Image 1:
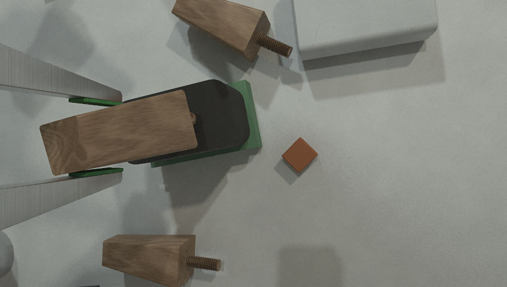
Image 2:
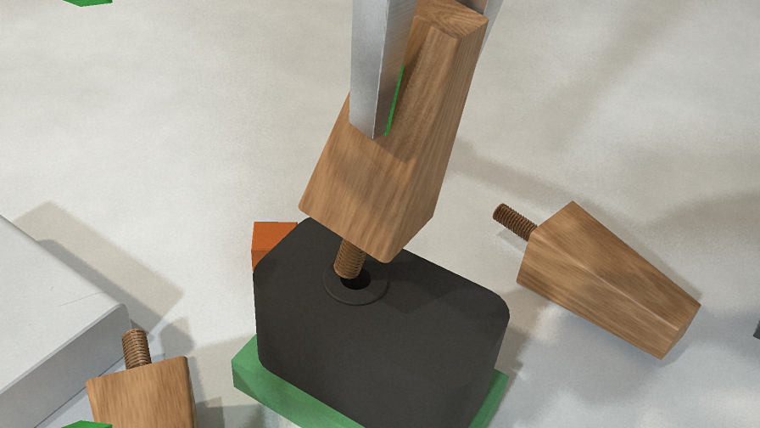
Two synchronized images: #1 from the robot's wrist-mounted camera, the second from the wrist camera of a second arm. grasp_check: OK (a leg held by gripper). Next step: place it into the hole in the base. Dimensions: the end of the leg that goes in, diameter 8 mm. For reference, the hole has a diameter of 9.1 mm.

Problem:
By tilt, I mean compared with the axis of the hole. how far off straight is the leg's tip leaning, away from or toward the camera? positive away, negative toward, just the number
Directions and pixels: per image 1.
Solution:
-6°

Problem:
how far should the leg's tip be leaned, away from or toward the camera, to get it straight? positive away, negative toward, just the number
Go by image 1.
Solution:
+6°

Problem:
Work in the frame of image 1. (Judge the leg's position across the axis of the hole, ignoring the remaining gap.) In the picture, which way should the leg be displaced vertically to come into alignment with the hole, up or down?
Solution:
Down

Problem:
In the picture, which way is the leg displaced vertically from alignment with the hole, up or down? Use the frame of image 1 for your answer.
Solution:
Up

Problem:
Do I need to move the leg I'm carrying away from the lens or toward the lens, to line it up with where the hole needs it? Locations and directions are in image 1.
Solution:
I need to move it away from the lens.

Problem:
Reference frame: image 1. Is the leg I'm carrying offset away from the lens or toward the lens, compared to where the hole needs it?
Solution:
It's offset toward the lens.

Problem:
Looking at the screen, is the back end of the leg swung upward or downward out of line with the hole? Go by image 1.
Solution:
downward

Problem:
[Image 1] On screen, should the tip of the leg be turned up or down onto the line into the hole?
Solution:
down

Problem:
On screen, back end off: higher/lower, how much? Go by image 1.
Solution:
Lower, 10°
